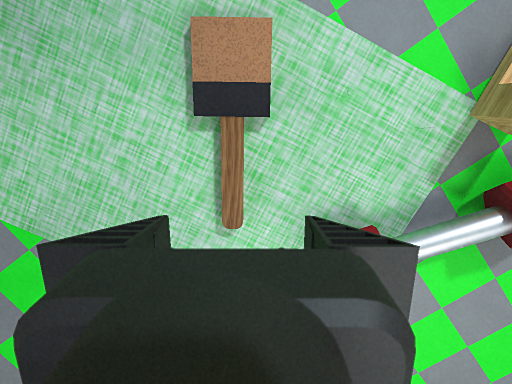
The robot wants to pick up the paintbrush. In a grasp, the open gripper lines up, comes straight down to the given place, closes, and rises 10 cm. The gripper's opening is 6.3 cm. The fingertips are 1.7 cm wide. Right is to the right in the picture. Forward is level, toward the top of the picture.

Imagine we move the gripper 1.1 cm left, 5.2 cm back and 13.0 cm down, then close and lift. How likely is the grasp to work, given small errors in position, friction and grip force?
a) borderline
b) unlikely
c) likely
a

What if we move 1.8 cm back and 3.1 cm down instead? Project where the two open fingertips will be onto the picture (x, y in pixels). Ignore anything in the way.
[186, 239] and [295, 239]

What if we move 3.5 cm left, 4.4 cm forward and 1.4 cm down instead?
[97, 134] and [230, 135]

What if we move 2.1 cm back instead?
[173, 271] and [302, 271]

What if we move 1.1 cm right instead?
[193, 232] and [328, 232]
